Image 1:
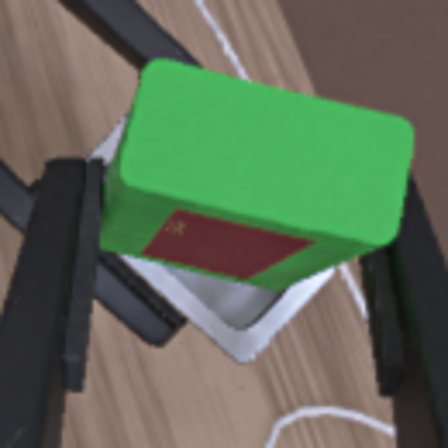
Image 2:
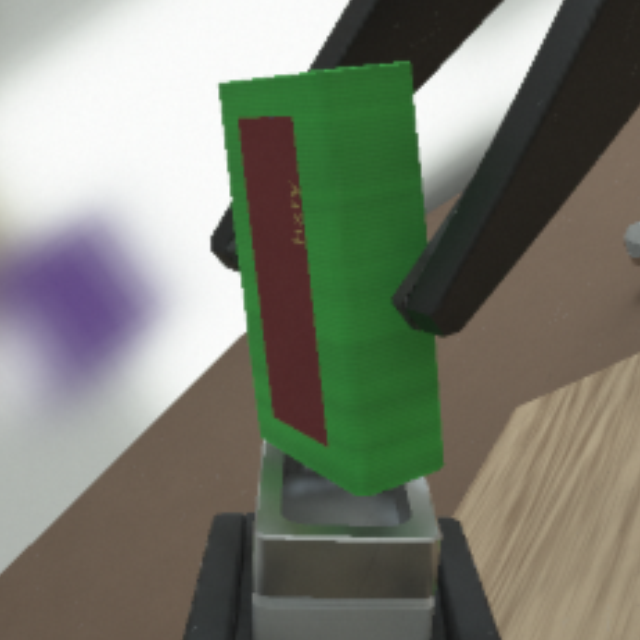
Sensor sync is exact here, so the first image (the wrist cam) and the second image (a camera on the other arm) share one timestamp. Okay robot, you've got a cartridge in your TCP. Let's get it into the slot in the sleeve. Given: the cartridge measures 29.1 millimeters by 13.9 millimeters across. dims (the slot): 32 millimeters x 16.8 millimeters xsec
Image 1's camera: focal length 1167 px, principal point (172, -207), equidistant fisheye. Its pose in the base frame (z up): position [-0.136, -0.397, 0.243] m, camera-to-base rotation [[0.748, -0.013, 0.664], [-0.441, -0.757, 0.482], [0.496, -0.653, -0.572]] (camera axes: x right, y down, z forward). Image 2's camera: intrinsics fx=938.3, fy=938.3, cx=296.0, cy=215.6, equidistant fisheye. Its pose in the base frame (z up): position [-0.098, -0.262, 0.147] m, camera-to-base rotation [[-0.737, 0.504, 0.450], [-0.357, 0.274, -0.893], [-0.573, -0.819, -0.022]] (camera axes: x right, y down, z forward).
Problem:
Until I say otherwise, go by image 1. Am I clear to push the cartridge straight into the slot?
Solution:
Not yet. Tilt the cartridge's rear end 6 degrees to the left and 5 degrees toward the bottom of the picture, pivoting on its tip. Twist it 29 degrees clockwise, as seen from its rear end. Then slide it straight in.

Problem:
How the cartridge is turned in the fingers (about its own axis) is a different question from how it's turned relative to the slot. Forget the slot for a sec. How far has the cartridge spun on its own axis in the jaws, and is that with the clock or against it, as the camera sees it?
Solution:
12 degrees with the clock

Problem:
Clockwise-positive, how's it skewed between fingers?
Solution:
+12°
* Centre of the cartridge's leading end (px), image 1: (199, 224)
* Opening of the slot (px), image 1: (201, 224)
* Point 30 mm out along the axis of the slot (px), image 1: (207, 209)
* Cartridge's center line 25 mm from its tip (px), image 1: (227, 196)
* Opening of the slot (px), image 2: (342, 471)
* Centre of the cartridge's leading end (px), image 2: (346, 451)
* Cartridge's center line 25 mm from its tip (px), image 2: (328, 277)
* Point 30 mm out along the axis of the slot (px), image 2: (352, 263)
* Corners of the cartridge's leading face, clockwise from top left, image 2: (255, 435), (335, 411), (450, 467), (360, 500)
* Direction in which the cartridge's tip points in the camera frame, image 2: [0.11, 0.98, 0.15]
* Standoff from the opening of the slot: 3 mm
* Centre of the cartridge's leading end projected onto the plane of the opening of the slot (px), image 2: (345, 471)
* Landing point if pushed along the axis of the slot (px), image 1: (199, 226)

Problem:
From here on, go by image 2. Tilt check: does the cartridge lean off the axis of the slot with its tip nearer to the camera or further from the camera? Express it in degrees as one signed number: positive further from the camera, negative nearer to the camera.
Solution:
-1
